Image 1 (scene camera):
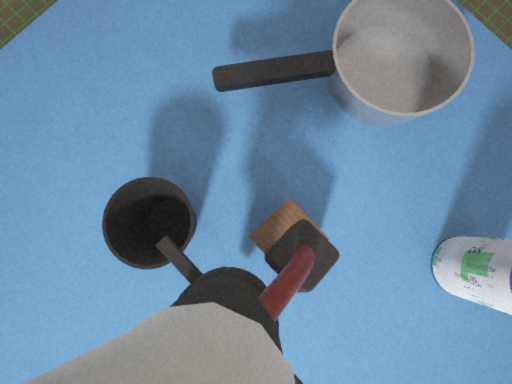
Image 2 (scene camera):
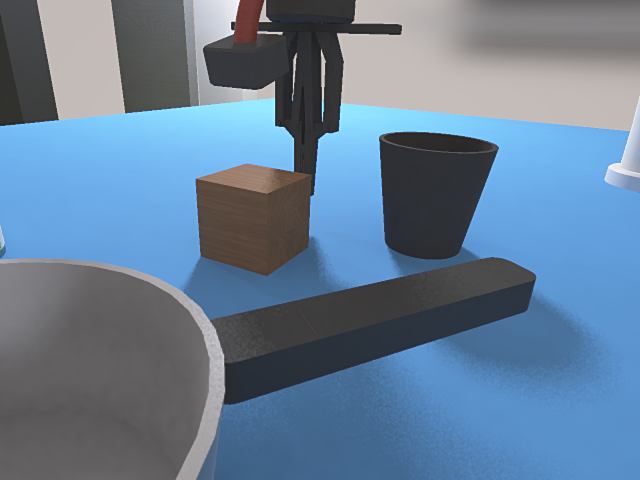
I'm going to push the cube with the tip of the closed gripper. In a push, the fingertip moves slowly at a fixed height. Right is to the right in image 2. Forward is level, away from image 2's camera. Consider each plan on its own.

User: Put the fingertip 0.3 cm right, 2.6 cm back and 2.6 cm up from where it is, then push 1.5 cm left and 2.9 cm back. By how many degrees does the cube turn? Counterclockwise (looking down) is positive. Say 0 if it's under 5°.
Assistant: -11

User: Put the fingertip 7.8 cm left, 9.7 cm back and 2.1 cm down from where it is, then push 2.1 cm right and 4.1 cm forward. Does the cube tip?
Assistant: No.

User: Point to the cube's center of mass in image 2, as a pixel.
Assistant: [256, 215]

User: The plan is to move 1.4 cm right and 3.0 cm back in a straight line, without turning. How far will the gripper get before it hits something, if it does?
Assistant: All the way

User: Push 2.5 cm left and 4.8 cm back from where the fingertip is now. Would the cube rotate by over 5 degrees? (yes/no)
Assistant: no

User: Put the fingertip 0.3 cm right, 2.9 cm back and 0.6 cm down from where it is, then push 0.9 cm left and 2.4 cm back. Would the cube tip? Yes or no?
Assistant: No

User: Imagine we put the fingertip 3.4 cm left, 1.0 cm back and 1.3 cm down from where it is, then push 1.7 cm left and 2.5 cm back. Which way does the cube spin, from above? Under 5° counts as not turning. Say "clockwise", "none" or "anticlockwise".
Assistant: anticlockwise

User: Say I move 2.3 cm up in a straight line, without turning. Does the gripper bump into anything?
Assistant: No

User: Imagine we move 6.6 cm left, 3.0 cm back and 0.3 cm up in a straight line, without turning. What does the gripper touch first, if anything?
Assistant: The cube

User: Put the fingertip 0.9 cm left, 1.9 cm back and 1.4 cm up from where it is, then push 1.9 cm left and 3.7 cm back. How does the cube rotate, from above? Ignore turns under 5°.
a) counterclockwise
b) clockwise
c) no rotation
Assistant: c

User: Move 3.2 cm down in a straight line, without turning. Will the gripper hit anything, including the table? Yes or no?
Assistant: Yes

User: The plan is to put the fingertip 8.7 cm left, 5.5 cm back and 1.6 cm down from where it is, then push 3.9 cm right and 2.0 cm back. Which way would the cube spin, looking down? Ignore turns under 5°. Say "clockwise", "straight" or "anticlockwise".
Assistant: anticlockwise

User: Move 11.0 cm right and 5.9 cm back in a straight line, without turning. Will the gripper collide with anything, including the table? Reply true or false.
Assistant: true
